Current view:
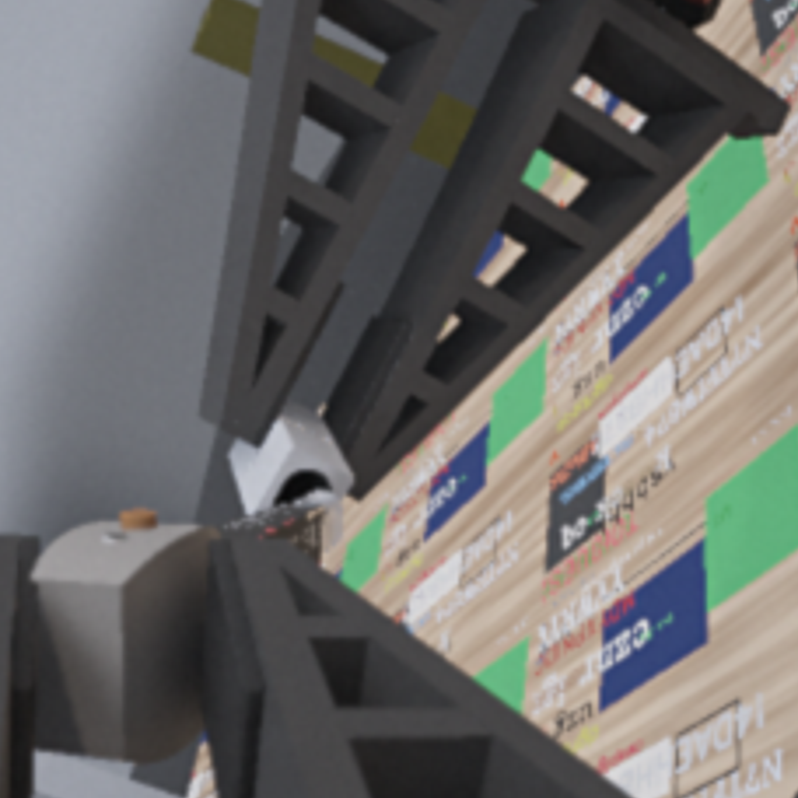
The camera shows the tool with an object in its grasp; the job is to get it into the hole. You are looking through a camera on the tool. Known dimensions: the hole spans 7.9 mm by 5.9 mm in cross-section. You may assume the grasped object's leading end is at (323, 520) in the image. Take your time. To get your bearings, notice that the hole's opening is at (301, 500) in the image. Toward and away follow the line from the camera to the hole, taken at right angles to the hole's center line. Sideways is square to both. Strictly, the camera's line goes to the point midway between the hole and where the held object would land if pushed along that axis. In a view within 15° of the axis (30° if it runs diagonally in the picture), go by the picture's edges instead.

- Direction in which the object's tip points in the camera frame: [0.43, -0.12, 0.90]
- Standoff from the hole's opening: 0.41 cm
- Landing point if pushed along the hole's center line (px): (317, 507)

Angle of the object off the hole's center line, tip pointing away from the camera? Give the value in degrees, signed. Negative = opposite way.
22

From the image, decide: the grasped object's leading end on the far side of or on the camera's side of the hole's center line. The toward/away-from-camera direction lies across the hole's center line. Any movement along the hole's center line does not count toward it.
Far side

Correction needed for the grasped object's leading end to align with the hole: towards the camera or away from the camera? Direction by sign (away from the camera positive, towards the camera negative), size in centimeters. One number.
-0.16

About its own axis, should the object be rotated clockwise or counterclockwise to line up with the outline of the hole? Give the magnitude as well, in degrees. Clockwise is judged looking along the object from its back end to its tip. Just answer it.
31° clockwise

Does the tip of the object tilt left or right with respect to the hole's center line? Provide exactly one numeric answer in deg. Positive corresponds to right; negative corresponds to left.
17

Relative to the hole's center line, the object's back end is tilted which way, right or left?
Left
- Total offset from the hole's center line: 0.22 cm
